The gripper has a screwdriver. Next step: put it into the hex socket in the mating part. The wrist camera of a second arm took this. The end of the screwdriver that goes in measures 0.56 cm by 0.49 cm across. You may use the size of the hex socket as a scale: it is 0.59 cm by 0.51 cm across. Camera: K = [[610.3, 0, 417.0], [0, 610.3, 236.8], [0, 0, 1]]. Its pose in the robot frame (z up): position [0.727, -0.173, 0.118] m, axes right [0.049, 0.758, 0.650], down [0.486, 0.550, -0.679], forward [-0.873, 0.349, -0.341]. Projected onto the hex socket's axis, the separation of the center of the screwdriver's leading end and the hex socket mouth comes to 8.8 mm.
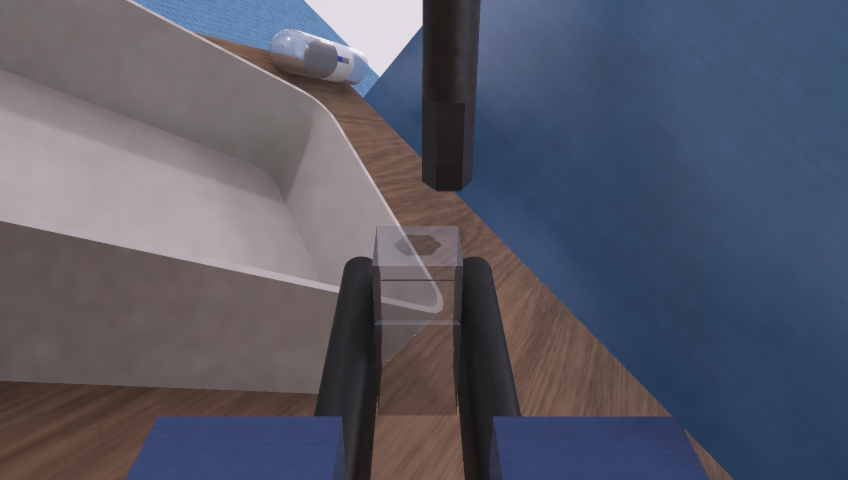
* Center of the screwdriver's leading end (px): (446, 183)
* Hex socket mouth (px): (417, 244)
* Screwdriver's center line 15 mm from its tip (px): (450, 46)
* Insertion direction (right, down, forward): [0.00, 0.87, 0.49]
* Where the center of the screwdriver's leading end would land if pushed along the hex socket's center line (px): (445, 251)
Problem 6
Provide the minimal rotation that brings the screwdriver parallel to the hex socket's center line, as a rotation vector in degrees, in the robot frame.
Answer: [0, 0, 0]
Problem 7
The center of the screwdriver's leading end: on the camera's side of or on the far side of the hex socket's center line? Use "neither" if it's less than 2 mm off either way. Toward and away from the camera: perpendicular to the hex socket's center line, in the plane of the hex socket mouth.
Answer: neither
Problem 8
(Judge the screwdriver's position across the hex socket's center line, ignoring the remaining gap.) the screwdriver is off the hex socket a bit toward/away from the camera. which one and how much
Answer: toward, 1.5 mm
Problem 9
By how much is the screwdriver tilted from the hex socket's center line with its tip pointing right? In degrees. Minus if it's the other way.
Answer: 0
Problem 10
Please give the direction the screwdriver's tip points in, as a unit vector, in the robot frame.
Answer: [0.00, 0.65, -0.76]
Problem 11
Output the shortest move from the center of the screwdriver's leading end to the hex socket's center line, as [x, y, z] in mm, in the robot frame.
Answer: [-1.8, -2.4, -2.1]
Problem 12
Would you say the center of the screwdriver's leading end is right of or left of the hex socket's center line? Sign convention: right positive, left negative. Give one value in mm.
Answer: 3.3
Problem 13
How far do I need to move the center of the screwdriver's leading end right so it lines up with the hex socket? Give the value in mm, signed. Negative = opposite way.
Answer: -3.3
